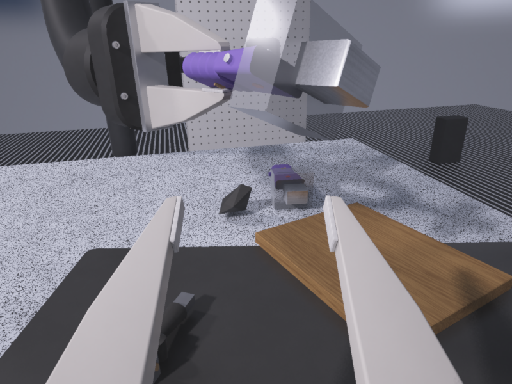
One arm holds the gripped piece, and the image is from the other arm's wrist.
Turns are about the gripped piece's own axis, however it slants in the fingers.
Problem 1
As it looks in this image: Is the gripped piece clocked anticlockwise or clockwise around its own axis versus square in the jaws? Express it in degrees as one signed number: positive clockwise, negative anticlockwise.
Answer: 24

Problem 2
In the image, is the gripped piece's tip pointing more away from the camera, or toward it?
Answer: Toward

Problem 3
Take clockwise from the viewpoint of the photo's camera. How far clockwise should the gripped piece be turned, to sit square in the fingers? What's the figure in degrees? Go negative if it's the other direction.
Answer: -24

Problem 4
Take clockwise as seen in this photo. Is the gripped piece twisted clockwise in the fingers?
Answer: Yes
